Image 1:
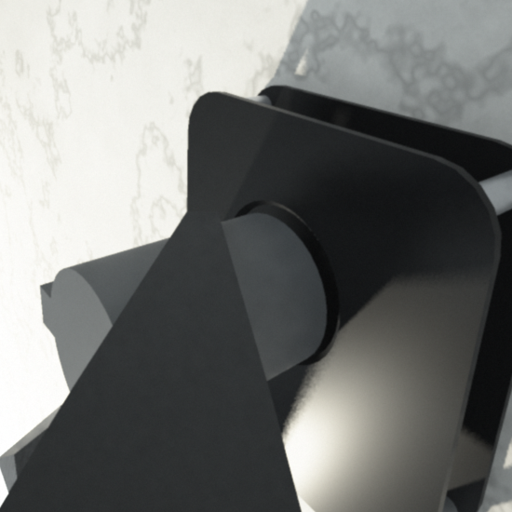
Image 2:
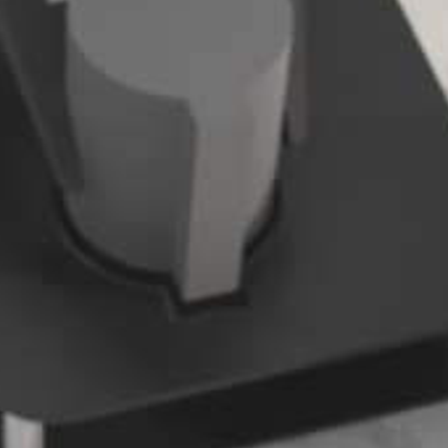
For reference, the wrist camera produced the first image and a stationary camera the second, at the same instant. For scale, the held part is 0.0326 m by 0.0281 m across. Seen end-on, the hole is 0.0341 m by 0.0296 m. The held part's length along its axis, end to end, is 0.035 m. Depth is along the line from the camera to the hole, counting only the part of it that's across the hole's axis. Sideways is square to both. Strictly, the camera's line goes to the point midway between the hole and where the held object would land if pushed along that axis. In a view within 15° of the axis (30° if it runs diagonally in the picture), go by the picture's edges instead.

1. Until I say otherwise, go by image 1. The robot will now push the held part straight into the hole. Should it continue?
Yes. It's lined up and straight, so push it straight in.
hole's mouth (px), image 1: x=276, y=282
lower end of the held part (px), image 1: x=270, y=287
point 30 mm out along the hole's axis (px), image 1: x=129, y=343
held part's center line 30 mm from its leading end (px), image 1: x=120, y=349
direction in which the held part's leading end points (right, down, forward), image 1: [0.75, -0.18, 0.64]
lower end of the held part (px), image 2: x=168, y=187
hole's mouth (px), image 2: x=165, y=196
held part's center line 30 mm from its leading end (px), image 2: x=178, y=38
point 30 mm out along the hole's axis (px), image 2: x=176, y=48
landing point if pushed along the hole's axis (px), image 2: x=167, y=194
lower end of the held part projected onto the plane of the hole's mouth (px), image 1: x=276, y=284
